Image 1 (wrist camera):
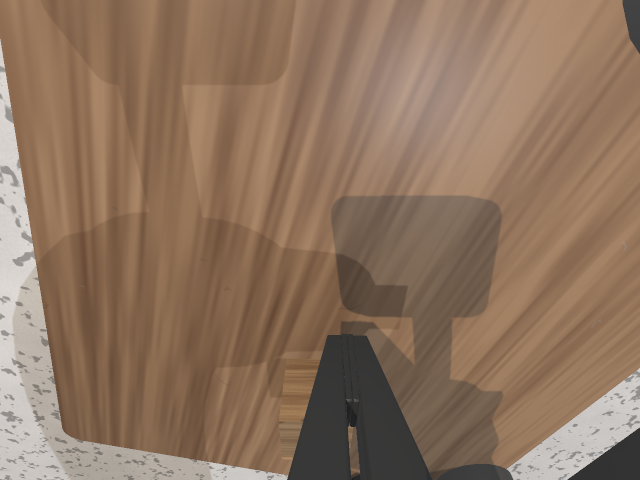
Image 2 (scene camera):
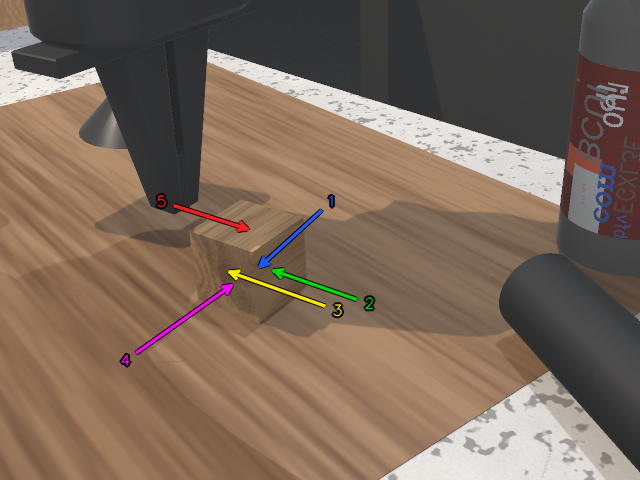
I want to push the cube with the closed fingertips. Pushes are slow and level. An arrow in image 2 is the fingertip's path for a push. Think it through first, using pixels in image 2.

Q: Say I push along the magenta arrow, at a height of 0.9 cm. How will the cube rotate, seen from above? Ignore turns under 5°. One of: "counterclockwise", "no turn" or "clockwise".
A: Center of mass: (250, 259)
Path: (137, 352) to (231, 285)
The line of the push goes through the center of mass.
That leaves almost no lever to turn it.
Answer: no turn
